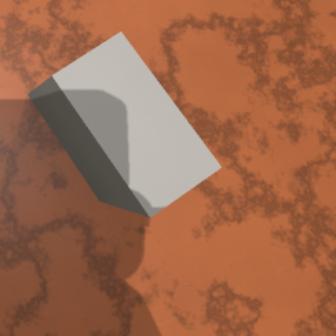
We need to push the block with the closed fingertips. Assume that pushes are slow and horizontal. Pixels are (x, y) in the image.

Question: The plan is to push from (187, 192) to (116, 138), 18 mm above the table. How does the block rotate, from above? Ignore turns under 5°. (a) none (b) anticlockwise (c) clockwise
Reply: a
